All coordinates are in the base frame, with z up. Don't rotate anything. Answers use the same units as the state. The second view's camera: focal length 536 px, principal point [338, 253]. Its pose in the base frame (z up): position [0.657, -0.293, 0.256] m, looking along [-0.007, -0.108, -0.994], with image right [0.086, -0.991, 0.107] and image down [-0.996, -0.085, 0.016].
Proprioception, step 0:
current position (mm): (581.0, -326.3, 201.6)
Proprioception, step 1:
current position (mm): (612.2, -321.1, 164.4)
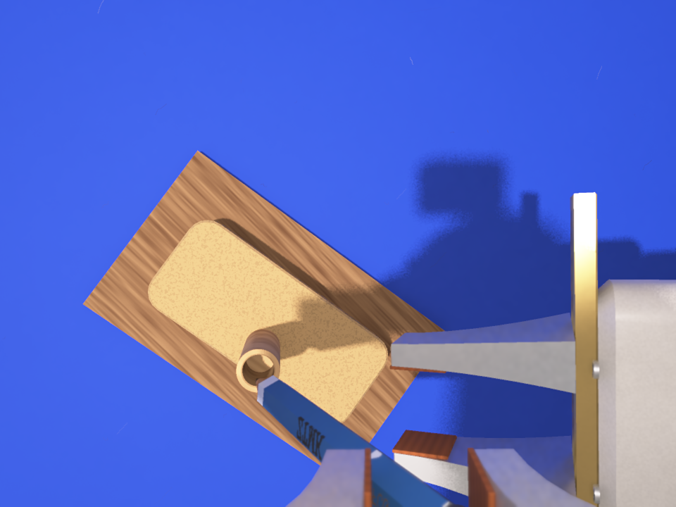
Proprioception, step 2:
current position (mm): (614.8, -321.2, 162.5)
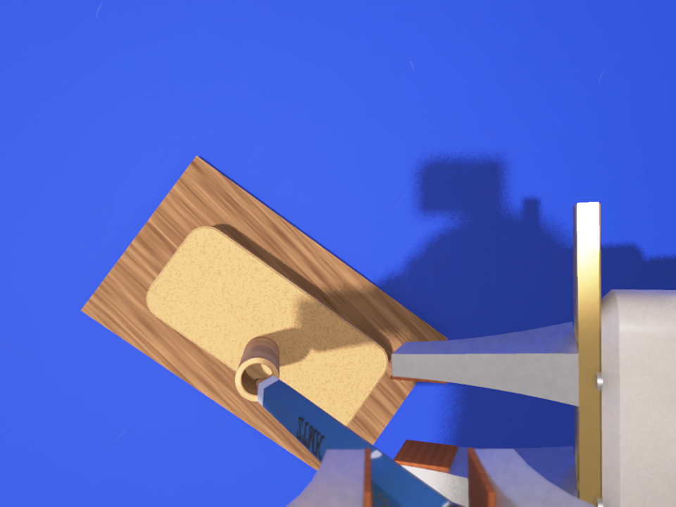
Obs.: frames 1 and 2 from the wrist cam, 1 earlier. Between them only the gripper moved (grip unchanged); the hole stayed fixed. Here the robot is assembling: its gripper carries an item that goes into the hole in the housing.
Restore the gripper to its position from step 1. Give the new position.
(612.2, -321.1, 164.4)
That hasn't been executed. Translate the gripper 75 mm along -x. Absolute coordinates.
(539.8, -321.2, 162.5)
